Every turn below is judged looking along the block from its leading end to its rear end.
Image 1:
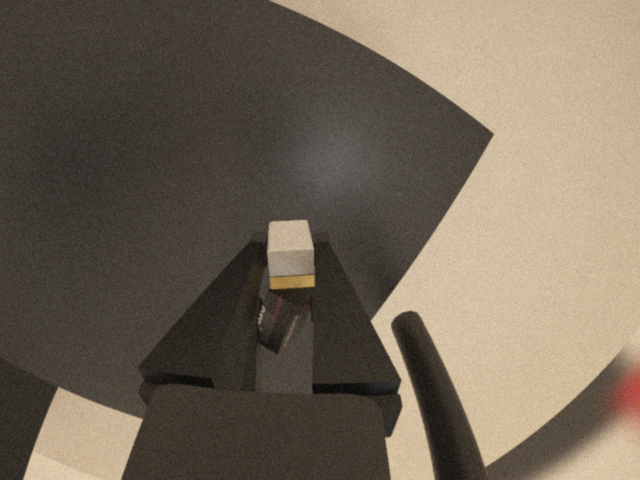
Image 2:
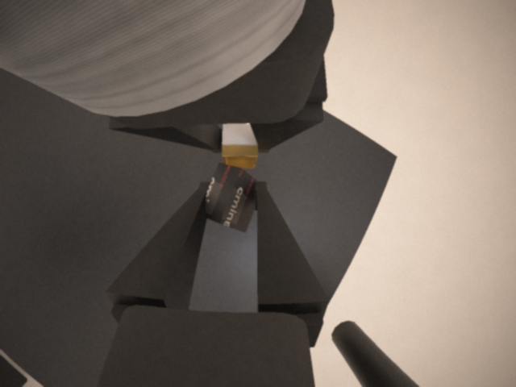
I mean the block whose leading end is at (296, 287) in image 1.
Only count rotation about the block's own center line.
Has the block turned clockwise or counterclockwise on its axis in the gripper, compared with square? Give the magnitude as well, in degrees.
clockwise, 26°
